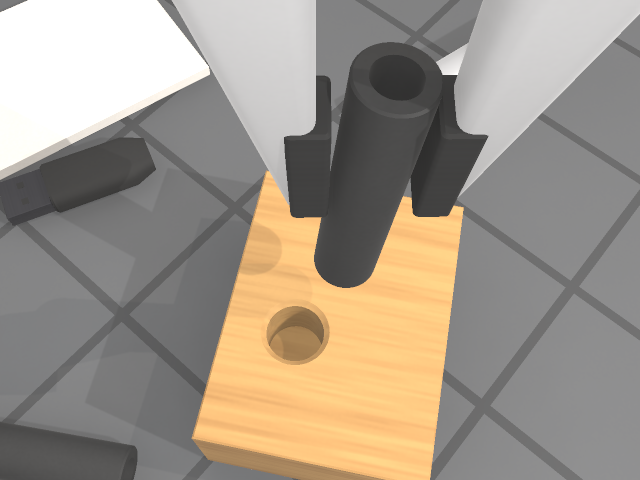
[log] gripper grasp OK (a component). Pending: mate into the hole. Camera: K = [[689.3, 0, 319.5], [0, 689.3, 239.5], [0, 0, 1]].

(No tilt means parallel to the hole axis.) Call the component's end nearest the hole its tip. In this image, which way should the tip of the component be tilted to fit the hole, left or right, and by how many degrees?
Right, 4 degrees

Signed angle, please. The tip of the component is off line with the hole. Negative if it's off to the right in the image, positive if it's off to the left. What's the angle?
4°

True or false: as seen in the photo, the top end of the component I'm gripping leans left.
False

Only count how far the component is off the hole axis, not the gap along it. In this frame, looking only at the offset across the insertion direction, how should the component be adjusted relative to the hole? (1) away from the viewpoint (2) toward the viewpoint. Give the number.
2

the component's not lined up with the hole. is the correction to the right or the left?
to the left

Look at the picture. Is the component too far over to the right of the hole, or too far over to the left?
right
